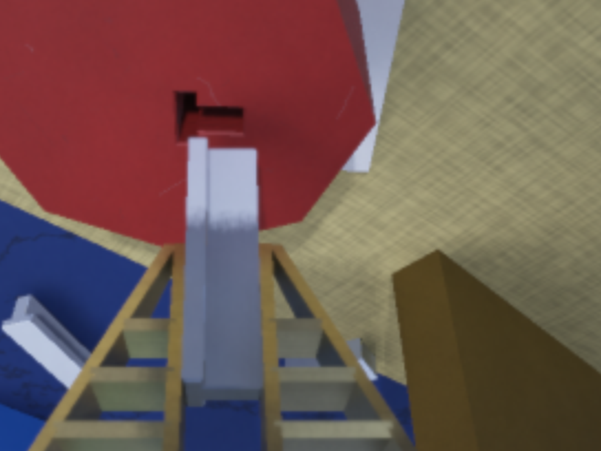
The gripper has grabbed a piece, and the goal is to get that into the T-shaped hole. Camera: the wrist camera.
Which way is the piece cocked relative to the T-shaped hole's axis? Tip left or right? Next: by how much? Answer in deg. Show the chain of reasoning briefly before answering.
Tip at [222, 156]
30 mm back along its center line: [222, 301]
If it were straight, that would be at [213, 284]
The difference has a component of 10.7 px right
At about 6.15 px/mm, that's 10.7 / 6.15 = 1.7 mm
Its tail end leans asin(1.7 / 30) = 3° that way, so its tip points left
So: 3° left

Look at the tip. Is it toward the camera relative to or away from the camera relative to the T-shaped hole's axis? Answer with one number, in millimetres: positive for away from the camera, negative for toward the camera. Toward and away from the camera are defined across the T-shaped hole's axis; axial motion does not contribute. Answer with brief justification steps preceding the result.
Tip at [222, 156], T-shaped hole at [209, 120]
Gap along the axis ≈ 7.5 mm
Pushed straight in, it lands at [224, 130]
Its miss has a component of 9.1 px away from the camera
Scale that way ≈ 3.96 px/mm
Offset = 9.1 / 3.96 = 2.3 mm
So: 2.3

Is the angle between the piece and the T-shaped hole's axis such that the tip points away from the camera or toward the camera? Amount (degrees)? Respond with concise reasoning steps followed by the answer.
If it were straight, the piece would be seen about 43° from end-on
It's seen about 53° from end-on
Its tail end leans 53 - 43 = 10° away from the camera, so its tip points toward the camera
So: 10° toward

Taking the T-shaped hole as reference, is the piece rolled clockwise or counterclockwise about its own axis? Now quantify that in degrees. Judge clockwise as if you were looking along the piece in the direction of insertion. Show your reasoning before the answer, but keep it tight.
Across its tip, its midline runs from [192, 156] to [252, 156]
Matched to the T-shaped hole, that would run from [192, 156] to [252, 156]
So it's rolled about 0°
So: 0°
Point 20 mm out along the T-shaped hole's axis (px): [203, 194]
